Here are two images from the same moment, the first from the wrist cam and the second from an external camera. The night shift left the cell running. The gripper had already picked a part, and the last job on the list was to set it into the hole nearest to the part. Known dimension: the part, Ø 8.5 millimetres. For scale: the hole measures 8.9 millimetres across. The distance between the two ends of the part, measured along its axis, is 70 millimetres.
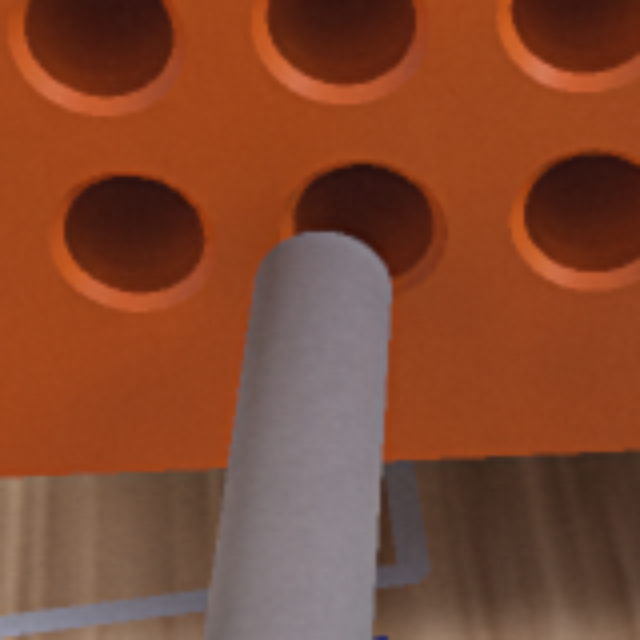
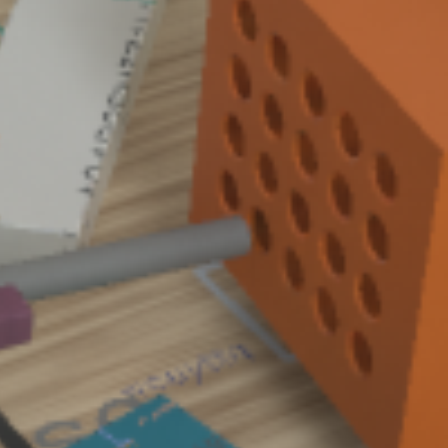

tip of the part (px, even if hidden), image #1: x=323, y=285
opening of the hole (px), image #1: x=363, y=231
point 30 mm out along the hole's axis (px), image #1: x=335, y=546
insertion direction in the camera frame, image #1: [0.00, -0.59, 0.81]
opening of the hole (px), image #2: x=258, y=230
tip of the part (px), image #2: x=242, y=235
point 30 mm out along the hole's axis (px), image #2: x=129, y=261
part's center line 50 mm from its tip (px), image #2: x=26, y=281
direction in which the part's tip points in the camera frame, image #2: [0.89, -0.17, 0.43]
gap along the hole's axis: 2.2 mm
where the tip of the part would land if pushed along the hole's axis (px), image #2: x=252, y=232
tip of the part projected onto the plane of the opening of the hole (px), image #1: x=325, y=265
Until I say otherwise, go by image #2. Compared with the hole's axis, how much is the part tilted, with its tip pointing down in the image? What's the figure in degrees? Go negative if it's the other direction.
1
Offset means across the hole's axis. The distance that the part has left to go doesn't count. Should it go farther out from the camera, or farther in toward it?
Farther in toward the camera, 3.5 mm.
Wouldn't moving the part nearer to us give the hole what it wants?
Yes
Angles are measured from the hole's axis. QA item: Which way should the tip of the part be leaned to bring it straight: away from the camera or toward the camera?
The tip should be leaned 2° toward the camera.
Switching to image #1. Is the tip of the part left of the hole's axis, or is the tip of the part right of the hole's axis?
left
